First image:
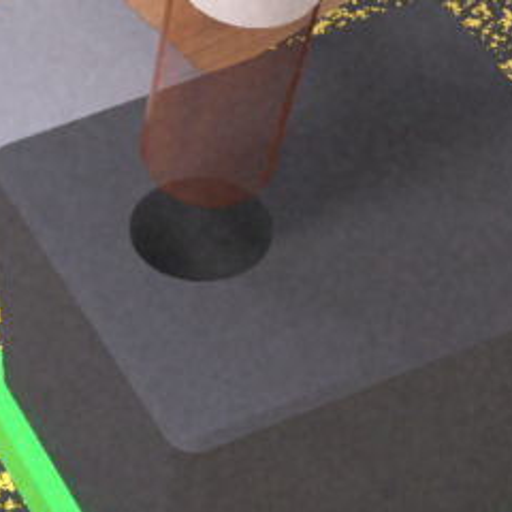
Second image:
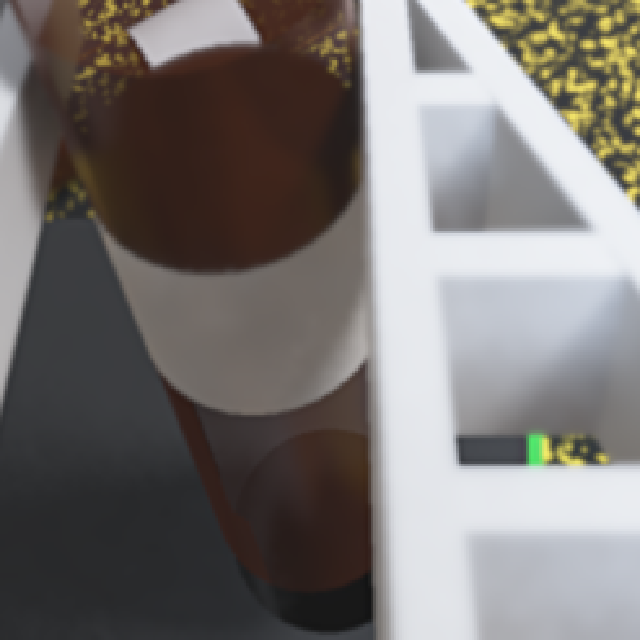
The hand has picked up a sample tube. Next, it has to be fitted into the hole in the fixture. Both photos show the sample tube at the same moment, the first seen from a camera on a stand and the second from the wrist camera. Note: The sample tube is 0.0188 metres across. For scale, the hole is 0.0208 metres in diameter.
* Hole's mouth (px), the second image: (328, 527)
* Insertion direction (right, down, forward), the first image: [0.05, 0.59, 0.81]
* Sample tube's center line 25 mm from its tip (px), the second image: (283, 376)
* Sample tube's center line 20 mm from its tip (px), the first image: (228, 62)
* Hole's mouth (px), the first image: (200, 228)
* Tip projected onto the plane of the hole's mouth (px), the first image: (202, 229)
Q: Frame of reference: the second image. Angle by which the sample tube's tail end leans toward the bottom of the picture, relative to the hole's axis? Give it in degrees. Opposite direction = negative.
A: -10.7
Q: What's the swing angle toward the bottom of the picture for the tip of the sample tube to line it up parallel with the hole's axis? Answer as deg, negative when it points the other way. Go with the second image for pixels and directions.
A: -10.7
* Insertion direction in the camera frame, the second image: [0.10, 0.53, 0.85]
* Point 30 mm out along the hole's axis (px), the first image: (210, 69)
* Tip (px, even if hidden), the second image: (313, 496)
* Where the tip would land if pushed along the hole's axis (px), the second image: (327, 524)
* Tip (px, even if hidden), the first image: (206, 155)
